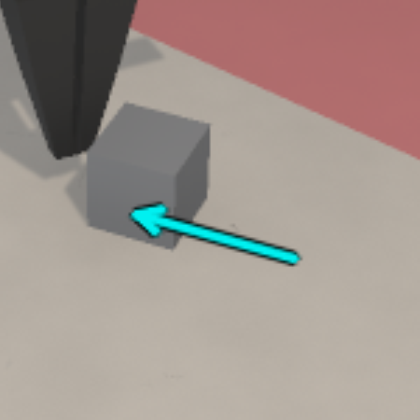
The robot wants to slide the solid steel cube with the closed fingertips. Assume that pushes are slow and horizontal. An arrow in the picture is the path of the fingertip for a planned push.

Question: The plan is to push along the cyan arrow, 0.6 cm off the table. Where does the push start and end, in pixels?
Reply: From (294, 258) to (137, 214)

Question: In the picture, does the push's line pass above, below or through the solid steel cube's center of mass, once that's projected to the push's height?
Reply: Below it

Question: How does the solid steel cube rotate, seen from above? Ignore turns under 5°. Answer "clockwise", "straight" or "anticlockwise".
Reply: clockwise
